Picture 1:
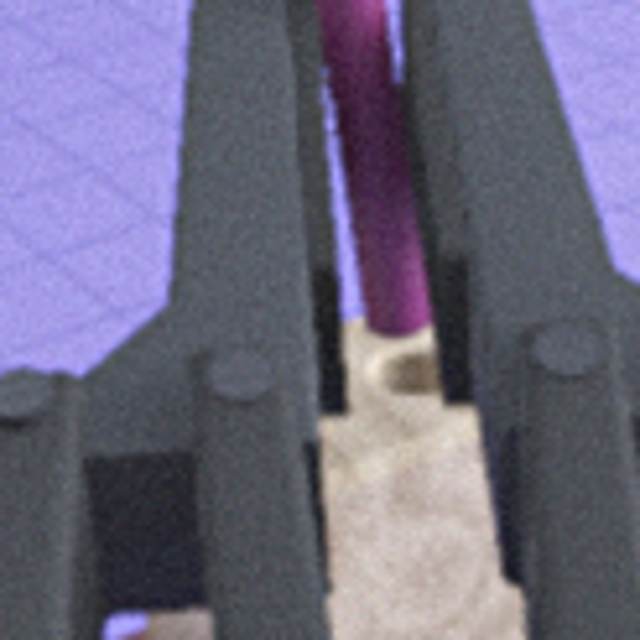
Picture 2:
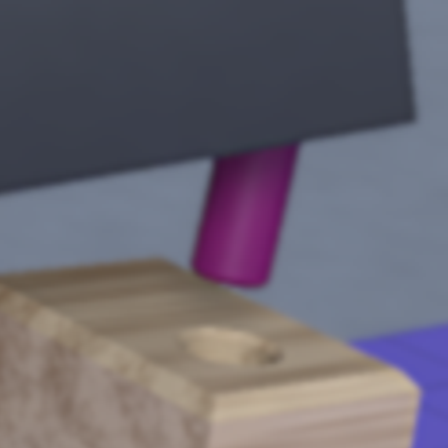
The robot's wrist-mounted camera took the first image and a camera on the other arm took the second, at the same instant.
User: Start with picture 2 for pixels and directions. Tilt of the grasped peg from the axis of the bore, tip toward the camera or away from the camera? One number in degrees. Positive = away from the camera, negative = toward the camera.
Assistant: -10

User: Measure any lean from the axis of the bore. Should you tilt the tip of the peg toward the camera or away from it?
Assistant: away

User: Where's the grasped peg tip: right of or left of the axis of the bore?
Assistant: Left

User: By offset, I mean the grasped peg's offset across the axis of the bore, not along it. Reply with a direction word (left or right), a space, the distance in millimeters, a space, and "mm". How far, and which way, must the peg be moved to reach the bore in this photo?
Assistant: right 1 mm

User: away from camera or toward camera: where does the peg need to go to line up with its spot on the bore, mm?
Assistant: toward camera, 1 mm

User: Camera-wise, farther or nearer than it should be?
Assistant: Farther
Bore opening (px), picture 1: [413, 369]
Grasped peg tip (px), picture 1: [400, 327]
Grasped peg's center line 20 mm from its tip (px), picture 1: [368, 116]
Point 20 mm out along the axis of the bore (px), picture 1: [417, 169]
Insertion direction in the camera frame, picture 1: [0.00, 0.96, 0.29]
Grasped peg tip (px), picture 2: [227, 281]
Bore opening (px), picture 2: [229, 346]
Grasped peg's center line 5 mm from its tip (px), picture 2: [241, 218]
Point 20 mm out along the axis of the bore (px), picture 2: [269, 94]
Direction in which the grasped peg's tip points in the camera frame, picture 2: [-0.22, 0.97, 0.13]
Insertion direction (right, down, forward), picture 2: [-0.14, 0.95, 0.29]
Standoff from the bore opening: 5 mm
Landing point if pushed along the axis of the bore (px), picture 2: [218, 340]
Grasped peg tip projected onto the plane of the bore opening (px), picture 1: [399, 374]

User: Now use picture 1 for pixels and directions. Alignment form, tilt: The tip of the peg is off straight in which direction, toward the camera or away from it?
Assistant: The tip is off straight by 5° toward the camera.
